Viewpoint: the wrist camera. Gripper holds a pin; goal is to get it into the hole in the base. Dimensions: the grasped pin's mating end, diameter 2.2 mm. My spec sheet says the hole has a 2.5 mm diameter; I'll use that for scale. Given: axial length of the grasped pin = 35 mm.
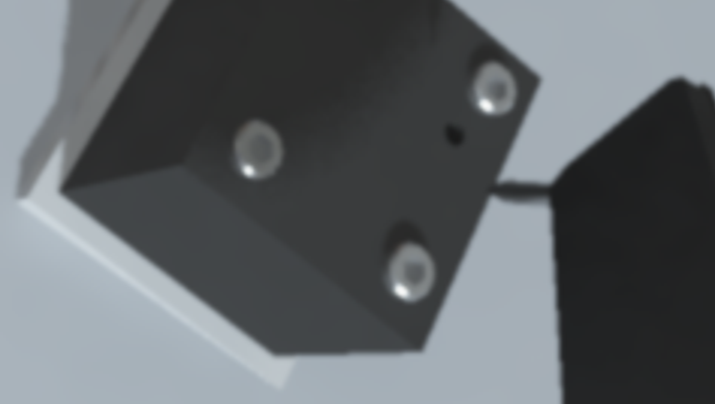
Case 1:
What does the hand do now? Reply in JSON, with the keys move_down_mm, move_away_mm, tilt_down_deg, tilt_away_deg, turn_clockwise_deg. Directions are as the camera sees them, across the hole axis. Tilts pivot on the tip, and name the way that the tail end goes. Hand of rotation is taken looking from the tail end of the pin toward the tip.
{"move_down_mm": -5.9, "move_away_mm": 5.5, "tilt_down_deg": -7, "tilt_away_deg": 6, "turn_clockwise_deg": 0}
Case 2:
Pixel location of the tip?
(487, 190)
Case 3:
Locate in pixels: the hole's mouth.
(454, 133)
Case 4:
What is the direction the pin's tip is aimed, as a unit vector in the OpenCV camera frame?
[-0.41, 0.13, 0.91]
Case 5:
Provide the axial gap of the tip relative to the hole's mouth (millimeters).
9.7
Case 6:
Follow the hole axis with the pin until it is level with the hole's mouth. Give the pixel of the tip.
(424, 199)
